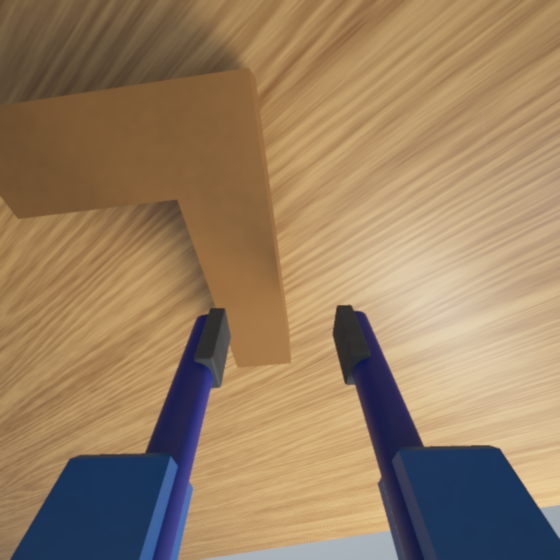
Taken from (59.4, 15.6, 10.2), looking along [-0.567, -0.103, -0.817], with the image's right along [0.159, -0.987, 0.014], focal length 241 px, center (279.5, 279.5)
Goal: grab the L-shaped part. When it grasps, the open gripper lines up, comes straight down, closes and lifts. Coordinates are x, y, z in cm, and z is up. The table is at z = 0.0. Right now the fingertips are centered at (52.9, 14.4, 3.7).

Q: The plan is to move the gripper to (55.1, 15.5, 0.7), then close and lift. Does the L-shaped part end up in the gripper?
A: No.

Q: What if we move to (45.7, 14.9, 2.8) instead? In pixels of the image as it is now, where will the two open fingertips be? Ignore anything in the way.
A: (217, 399) and (286, 397)

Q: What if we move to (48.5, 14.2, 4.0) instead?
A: (227, 394) and (312, 392)

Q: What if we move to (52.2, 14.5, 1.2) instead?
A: (234, 296) and (318, 294)

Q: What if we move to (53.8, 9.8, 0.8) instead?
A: (335, 277) and (419, 275)

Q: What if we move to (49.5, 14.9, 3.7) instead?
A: (214, 375) and (301, 372)

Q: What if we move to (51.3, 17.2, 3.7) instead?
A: (157, 344) and (256, 341)

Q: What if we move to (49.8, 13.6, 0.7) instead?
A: (249, 326) and (321, 324)
